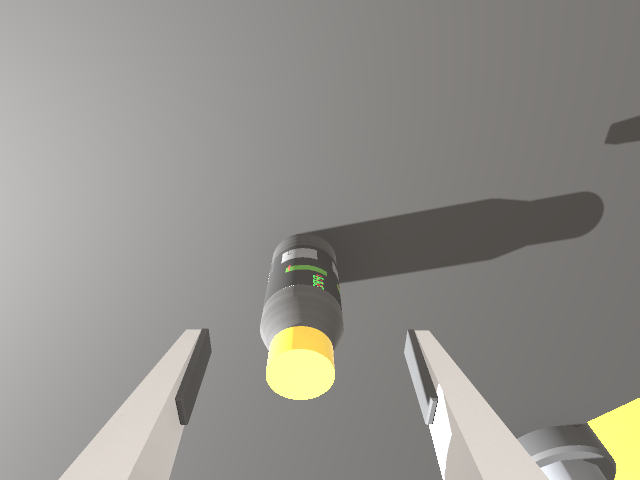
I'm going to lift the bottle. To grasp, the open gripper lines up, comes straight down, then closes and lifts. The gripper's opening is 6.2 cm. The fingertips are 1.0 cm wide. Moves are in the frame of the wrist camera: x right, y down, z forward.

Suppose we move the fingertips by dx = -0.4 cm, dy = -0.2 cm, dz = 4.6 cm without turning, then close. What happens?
It slips out as the fingers close.
